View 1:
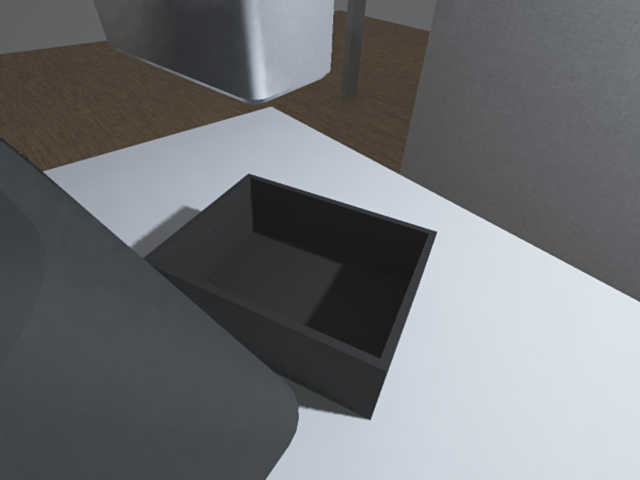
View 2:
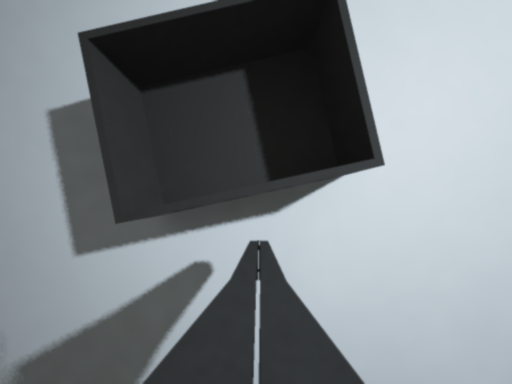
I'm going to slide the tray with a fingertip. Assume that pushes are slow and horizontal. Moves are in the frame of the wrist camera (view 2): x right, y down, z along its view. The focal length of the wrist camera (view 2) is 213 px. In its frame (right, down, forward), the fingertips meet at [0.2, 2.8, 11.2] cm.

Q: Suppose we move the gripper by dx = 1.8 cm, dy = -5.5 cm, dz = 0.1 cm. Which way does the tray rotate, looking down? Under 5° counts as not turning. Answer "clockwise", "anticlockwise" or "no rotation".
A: anticlockwise

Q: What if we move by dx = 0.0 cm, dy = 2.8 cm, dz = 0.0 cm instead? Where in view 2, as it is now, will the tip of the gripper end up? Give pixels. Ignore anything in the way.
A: [259, 299]

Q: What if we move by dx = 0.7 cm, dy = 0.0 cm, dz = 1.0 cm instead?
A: [270, 241]

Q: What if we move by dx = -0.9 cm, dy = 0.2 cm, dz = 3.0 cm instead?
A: [245, 237]
